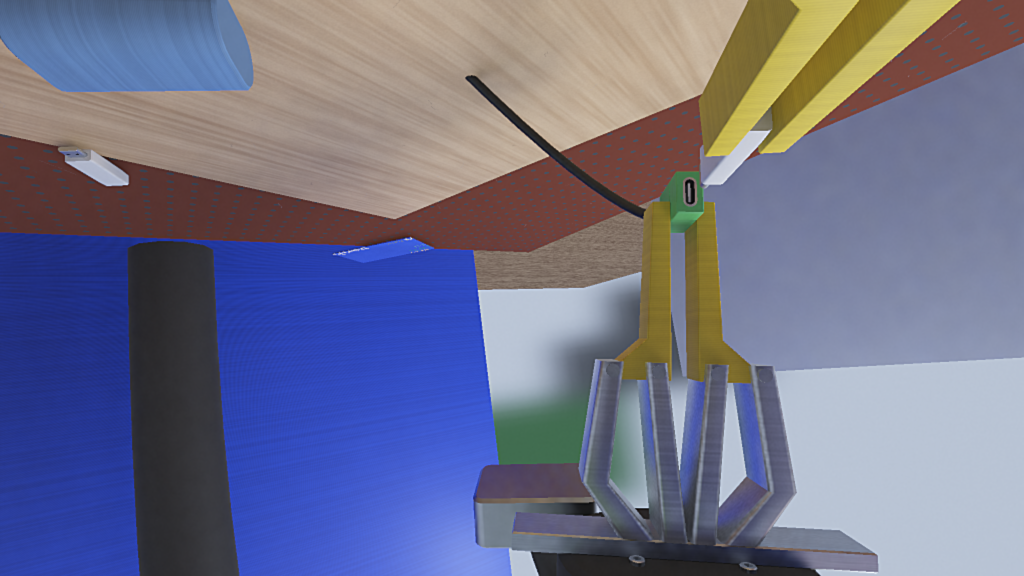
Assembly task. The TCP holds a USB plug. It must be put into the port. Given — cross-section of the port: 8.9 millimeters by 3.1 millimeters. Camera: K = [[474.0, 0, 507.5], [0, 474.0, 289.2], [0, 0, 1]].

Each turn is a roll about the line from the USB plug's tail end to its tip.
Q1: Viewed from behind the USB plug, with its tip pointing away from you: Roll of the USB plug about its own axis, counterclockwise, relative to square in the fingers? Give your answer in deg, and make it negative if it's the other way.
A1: -3
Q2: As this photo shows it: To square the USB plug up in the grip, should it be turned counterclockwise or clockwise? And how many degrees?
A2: 3 degrees counterclockwise
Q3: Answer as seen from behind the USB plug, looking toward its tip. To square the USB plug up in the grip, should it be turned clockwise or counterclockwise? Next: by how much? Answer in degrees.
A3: 3 degrees counterclockwise
